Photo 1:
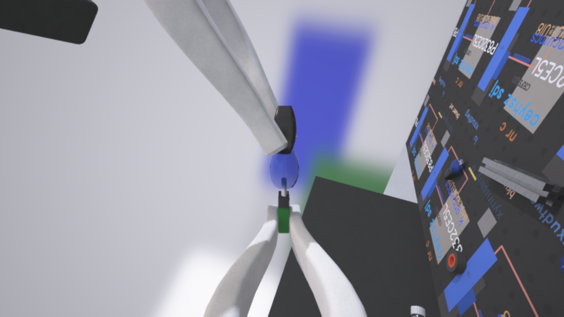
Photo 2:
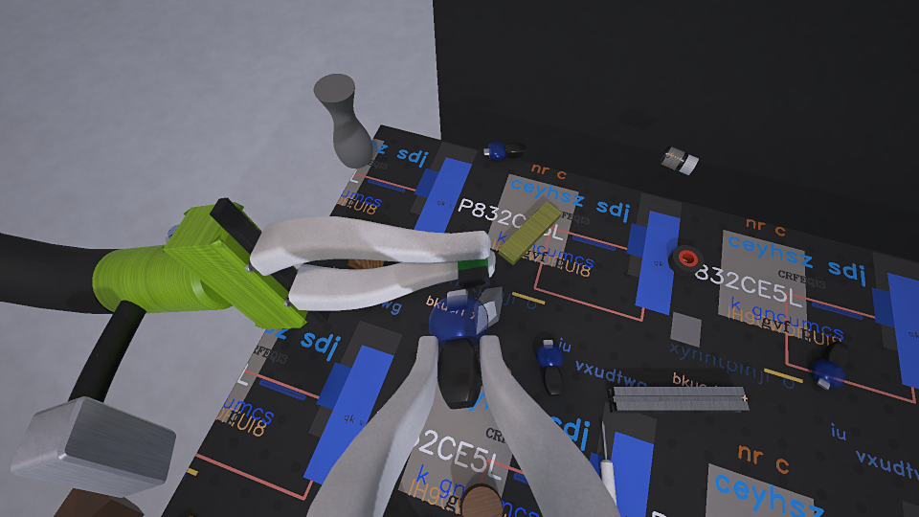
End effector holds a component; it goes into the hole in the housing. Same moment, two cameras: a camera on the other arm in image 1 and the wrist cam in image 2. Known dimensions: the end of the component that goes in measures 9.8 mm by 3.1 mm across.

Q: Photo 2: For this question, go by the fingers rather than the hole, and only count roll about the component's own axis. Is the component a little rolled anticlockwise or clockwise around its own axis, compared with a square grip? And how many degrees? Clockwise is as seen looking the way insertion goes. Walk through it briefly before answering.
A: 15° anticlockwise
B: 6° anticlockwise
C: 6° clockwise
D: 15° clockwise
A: Across its tip, its midline runs from (447, 293) to (467, 290)
Square in the fingers, that would run from (447, 292) to (467, 292)
So it's rolled about 15° anticlockwise
=> A

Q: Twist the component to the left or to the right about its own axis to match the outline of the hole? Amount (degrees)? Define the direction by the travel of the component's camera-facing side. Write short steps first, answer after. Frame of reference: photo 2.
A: Across its tip, its midline runs from (447, 293) to (467, 290)
Matched to the hole, that would run from (447, 293) to (467, 290)
So it's rolled about 0°
=> 0°

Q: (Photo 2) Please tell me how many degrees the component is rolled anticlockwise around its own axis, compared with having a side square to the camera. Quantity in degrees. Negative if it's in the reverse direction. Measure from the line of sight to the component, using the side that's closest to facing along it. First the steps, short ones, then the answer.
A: Across its tip, its midline runs from (447, 293) to (467, 290)
Square to the camera, that would run from (447, 292) to (467, 292)
So it's rolled about 14° anticlockwise
=> 14

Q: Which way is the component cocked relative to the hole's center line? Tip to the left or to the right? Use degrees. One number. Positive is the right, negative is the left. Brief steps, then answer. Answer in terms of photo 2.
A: Tip at (457, 292)
50 mm back along its center line: (460, 400)
If it were straight, that would be at (460, 400)
The difference has a component of 0.1 px to the right
At about 2.61 px/mm, that's 0.1 / 2.61 = 0.0 mm
Its tail end leans asin(0.0 / 50) = 0° that way
=> 0

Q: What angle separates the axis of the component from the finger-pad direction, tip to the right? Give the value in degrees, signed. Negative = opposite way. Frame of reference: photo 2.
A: -1
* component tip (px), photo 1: (283, 193)
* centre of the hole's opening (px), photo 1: (283, 193)
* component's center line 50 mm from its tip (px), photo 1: (284, 109)
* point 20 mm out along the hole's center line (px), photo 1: (283, 163)
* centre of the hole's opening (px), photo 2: (474, 284)
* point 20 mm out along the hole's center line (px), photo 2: (476, 322)
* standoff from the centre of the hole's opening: 2.9 mm
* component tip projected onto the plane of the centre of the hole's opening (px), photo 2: (457, 287)
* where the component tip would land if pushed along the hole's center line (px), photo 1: (283, 198)
